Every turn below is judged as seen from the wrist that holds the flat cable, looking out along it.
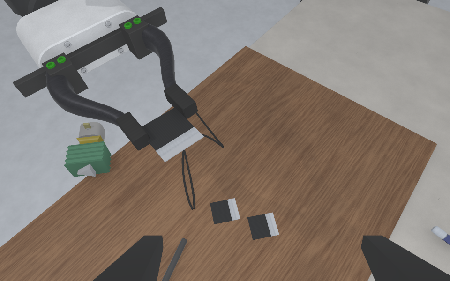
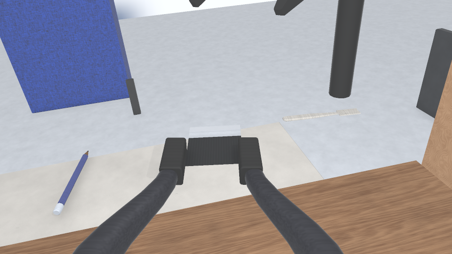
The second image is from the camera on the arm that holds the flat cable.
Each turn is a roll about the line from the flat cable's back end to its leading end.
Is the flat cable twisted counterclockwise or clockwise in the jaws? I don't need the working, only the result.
counterclockwise
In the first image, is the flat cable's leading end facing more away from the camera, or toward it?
toward
